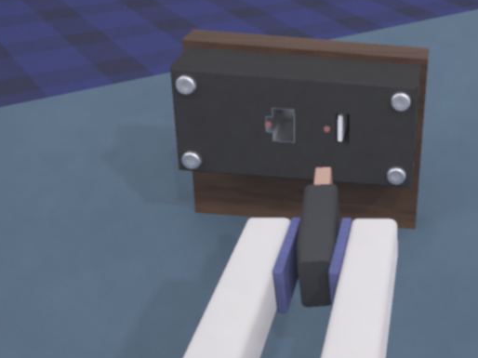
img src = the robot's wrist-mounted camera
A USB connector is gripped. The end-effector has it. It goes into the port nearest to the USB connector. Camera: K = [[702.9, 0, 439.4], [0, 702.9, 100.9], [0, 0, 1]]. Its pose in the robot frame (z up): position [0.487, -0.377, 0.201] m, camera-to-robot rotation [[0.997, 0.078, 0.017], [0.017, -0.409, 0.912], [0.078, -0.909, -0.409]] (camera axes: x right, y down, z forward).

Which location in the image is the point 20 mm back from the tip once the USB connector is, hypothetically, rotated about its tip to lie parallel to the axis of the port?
[312, 223]
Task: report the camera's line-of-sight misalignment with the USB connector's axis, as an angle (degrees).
31.5
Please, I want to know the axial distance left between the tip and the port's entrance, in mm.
36.4
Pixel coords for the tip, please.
[324, 184]
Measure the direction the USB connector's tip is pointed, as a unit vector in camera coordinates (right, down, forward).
[-0.10, -0.42, 0.90]
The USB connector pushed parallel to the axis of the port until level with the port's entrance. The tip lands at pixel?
[342, 129]
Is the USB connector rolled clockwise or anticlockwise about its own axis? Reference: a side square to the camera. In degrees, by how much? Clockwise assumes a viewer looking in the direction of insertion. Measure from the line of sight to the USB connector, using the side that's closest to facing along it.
8.2° anticlockwise
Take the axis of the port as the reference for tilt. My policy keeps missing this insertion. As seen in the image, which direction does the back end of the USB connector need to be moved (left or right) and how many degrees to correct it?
Left, 6.6 degrees
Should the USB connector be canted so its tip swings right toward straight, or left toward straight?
Right
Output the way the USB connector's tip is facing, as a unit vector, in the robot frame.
[-0.12, 0.99, 0.00]
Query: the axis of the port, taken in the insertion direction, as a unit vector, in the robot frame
[0.00, 1.00, 0.00]
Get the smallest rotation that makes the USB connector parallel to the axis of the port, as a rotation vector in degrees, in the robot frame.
[0, 0, -7]
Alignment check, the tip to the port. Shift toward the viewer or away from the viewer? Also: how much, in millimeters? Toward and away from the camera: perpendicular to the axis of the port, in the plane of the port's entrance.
0.2 mm away
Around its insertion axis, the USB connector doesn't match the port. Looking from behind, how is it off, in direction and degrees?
Counter-clockwise by 4.5°
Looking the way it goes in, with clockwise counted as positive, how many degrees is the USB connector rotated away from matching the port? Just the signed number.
-4.5
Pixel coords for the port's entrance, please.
[342, 129]
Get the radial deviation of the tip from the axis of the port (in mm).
0.2
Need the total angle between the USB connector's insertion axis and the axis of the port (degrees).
6.8
